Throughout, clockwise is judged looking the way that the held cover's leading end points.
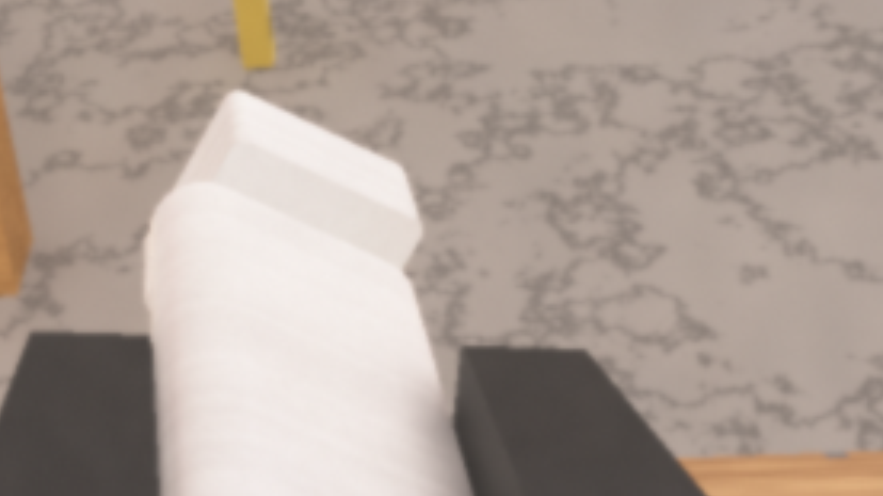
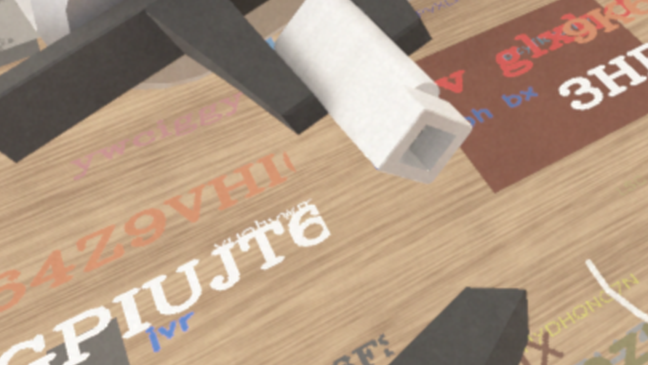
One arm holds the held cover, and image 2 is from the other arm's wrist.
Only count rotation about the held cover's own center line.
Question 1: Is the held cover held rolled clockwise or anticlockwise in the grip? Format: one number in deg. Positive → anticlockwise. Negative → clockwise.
-25
